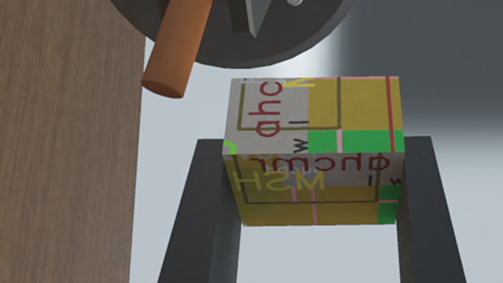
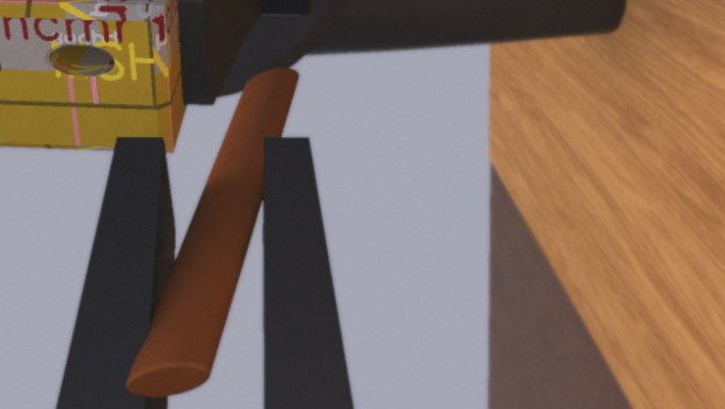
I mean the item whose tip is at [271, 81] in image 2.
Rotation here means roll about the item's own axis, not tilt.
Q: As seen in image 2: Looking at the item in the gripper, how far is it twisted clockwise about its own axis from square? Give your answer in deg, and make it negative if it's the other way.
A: -24.1
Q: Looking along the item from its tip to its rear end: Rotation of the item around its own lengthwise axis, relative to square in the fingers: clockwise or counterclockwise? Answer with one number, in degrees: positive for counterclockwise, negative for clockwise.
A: -24.1
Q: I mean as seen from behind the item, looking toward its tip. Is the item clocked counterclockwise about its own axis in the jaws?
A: Yes
